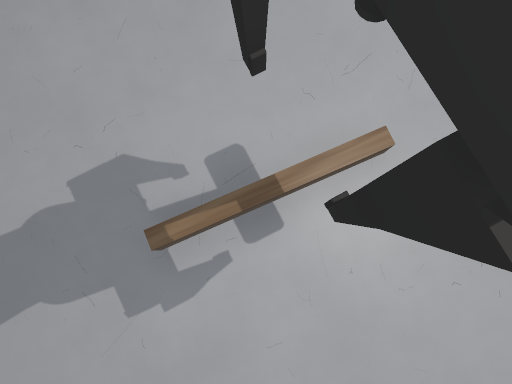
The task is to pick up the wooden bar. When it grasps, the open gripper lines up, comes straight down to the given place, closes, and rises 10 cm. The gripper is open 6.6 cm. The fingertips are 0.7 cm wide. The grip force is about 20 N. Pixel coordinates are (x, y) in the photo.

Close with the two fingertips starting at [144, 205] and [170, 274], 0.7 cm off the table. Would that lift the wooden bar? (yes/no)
yes
